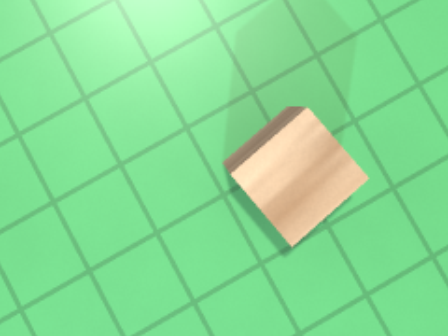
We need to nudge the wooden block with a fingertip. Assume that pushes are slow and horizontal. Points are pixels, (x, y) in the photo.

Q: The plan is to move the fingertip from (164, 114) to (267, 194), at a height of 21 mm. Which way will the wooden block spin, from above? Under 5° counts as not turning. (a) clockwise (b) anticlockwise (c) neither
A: b
